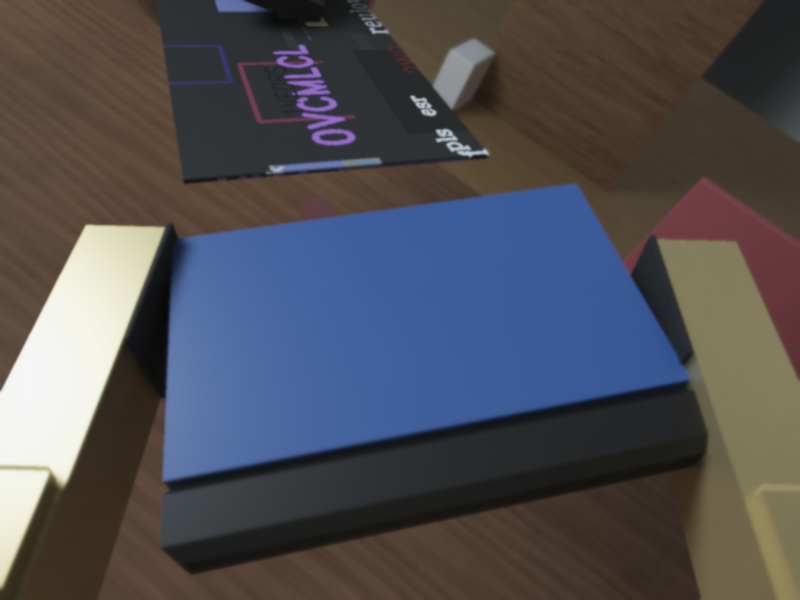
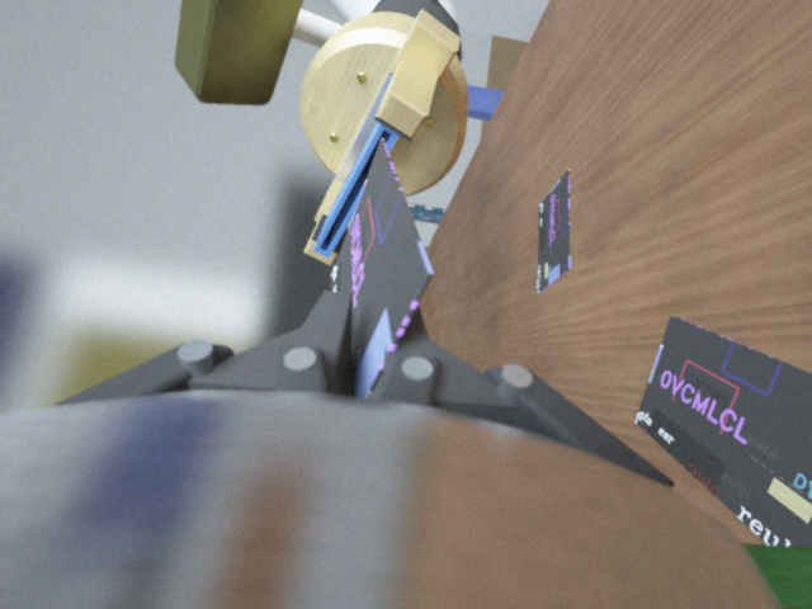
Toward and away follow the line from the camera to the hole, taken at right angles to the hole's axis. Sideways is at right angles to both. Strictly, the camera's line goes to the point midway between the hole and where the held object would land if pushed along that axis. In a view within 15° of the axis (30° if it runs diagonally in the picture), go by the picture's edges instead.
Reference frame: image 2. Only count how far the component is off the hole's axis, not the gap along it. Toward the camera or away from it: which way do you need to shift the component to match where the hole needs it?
Away
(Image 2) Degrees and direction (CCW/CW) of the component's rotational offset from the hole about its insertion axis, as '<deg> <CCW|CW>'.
8.0 CCW
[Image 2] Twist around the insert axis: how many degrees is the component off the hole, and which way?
8.0°, counterclockwise
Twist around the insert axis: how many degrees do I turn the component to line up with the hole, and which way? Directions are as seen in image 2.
8.0°, clockwise
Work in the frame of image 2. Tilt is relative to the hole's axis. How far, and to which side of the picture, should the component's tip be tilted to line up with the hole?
7.3° to the right
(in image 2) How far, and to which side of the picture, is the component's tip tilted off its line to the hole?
7.3° to the left
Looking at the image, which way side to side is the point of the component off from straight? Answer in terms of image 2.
Left
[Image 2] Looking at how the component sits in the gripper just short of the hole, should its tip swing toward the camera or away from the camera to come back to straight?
Its tip should swing 6.2° toward the camera.
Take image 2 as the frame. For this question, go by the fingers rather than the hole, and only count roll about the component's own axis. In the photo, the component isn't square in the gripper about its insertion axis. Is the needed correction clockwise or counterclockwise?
Counterclockwise
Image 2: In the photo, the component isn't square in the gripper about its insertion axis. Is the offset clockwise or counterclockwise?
Clockwise
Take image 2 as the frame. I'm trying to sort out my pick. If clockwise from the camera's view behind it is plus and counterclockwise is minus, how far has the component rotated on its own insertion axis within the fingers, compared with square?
17.4°
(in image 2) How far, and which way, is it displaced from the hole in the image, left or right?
3 mm right
